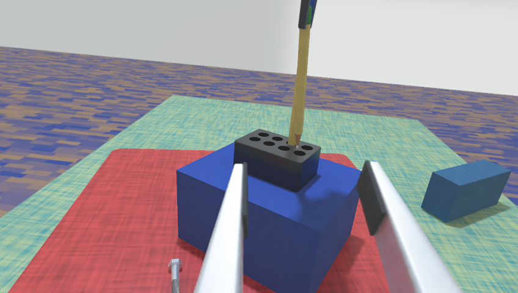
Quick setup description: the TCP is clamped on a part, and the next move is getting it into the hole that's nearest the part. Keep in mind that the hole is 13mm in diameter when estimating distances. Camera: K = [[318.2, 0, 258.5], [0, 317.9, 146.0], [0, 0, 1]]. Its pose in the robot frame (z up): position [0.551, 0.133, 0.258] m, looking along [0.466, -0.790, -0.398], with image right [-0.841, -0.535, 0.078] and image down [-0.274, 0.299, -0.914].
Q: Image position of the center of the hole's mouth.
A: [299, 153]
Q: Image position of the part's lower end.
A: [297, 148]
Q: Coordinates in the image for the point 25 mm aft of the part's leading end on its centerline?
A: [298, 127]
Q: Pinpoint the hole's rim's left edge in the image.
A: [293, 152]
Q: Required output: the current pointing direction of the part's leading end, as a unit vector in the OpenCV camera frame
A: [0.01, 0.85, 0.53]
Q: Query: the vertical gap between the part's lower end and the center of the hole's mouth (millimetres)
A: 4
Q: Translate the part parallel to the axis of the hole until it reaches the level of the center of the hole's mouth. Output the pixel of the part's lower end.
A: [296, 152]
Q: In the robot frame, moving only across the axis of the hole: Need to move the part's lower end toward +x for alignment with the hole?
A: No
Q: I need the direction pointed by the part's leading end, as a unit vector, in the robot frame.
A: [0.01, -0.17, -0.98]
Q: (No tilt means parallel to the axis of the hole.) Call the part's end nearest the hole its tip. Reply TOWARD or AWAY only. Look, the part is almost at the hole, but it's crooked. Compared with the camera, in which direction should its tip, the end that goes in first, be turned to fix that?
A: TOWARD
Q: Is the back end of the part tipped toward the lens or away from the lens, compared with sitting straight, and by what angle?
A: Toward the lens, 9.3°
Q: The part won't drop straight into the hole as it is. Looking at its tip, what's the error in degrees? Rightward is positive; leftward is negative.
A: +3.5°
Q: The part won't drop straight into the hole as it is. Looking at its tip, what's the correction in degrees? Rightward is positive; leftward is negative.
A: -3.5°
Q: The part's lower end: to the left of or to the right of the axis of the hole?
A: Left
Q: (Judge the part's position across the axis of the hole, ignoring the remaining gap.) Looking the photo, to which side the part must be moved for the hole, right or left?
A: Right
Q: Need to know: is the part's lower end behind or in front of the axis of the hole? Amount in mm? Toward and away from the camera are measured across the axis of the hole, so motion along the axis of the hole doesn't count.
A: Hard to tell from this view: probably between 3 mm in front and 8 mm behind. A closer look or another angle would help.
